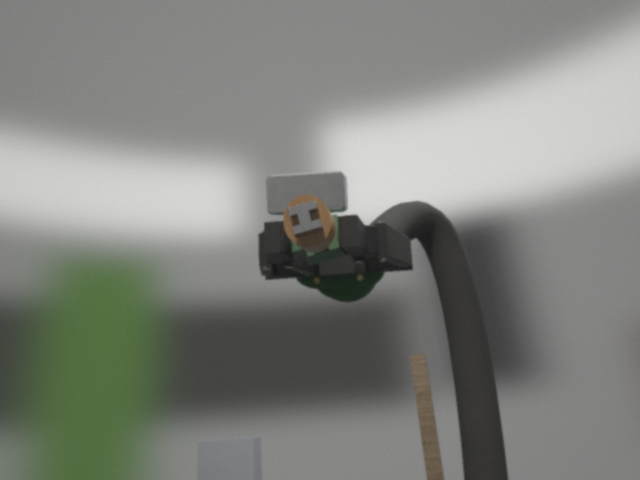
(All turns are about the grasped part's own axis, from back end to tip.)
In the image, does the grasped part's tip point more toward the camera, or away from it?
toward
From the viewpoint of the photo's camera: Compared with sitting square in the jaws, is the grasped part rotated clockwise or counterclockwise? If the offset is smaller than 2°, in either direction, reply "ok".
counterclockwise
